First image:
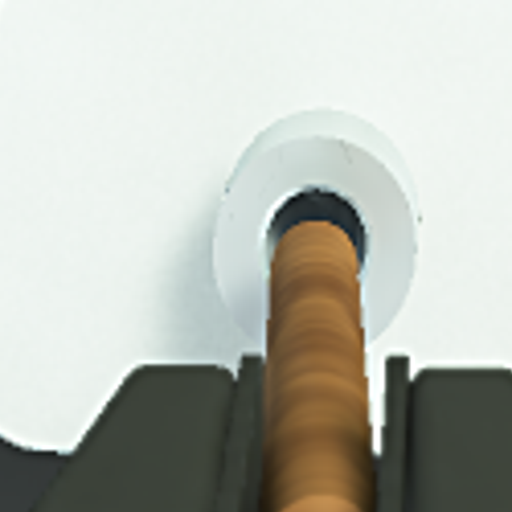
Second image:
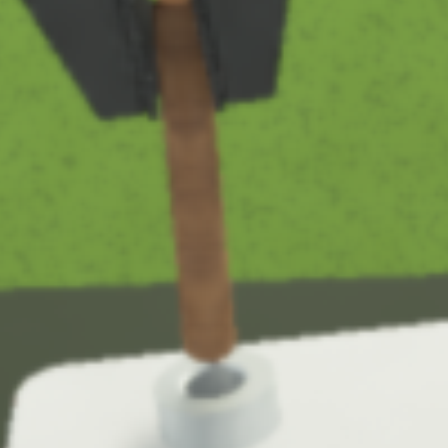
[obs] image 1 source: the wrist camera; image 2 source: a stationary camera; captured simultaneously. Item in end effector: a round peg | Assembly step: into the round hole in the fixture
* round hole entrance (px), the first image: (315, 248)
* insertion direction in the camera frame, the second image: [0.14, 0.87, 0.47]
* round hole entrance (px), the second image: (213, 380)
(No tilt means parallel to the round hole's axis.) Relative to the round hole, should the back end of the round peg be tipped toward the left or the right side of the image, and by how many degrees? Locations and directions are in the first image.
Toward the left side, 4 degrees
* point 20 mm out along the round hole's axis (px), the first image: (295, 355)
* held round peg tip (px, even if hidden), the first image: (313, 266)
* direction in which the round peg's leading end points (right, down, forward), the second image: [0.06, 0.91, 0.41]
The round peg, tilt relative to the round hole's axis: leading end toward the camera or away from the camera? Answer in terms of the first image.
away
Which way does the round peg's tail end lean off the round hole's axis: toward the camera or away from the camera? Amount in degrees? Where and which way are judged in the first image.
toward, 5°
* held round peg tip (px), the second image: (210, 354)
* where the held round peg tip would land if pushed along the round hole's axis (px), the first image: (317, 247)
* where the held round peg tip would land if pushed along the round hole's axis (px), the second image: (215, 380)
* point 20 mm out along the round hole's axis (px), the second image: (190, 254)
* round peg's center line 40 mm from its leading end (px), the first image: (317, 476)
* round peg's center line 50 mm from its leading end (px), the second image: (179, 16)
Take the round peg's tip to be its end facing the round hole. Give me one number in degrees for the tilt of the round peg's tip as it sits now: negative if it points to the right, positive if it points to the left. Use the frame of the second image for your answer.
+5°
